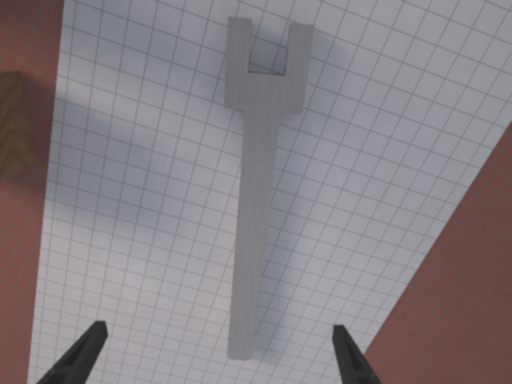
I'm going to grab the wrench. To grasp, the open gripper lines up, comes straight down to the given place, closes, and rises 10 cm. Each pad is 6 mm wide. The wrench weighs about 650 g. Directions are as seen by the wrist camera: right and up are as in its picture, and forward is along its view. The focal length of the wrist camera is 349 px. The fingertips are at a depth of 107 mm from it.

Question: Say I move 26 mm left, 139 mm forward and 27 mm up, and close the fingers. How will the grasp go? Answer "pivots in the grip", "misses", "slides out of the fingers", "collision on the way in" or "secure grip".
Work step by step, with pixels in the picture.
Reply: Open fingertips: [154, 213] and [253, 214]
Their height above the table: 8 mm
Way in: a finger hits the wrench at [257, 221].
Answer: collision on the way in

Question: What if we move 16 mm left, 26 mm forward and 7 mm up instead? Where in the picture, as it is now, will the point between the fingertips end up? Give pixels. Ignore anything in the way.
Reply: [184, 285]

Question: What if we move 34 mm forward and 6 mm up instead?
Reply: [228, 282]

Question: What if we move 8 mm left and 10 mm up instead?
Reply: [193, 297]

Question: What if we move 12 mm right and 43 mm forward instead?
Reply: [258, 290]

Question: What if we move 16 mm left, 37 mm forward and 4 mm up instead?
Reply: [189, 284]

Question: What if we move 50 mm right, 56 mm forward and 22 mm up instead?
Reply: [338, 235]
